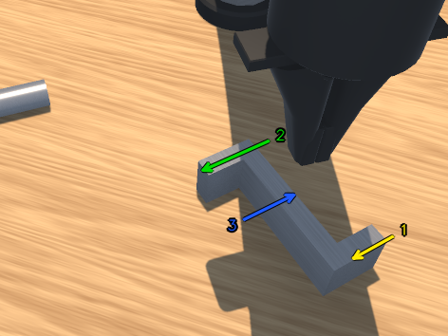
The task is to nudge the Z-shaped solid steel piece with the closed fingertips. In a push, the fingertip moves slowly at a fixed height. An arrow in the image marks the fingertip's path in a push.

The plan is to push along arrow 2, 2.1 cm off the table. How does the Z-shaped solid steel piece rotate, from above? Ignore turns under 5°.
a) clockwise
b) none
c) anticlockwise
c
